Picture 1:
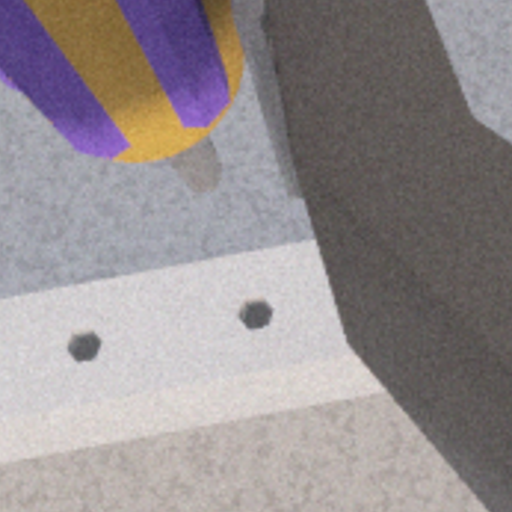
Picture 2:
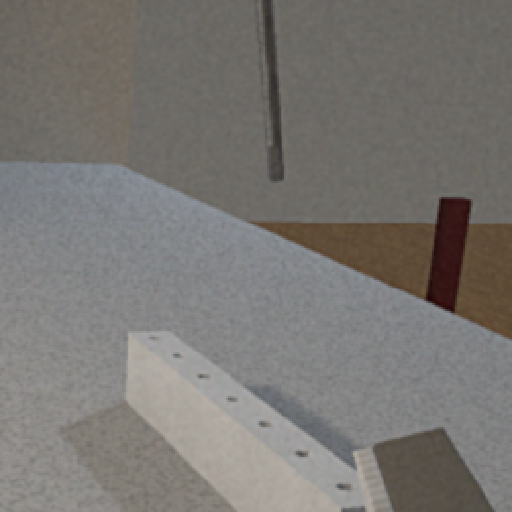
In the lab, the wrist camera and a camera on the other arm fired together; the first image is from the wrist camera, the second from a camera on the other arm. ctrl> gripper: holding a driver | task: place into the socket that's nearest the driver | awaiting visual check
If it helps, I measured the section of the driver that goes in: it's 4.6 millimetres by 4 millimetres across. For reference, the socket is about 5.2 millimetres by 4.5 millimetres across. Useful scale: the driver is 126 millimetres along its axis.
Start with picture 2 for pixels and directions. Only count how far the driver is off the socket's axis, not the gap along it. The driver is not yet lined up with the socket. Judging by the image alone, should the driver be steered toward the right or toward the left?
Toward the right
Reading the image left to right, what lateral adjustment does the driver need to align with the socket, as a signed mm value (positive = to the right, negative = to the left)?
+3.9 mm
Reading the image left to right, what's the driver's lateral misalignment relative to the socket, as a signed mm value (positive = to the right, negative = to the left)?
-3.9 mm
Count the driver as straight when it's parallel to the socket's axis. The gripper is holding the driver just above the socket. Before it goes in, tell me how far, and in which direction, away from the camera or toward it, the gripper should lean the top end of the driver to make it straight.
4.4 degrees, away from the camera
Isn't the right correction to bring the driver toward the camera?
No
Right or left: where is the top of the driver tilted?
left
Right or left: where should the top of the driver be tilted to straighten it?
right
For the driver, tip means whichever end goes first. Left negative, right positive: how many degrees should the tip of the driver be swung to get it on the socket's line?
-9.4°
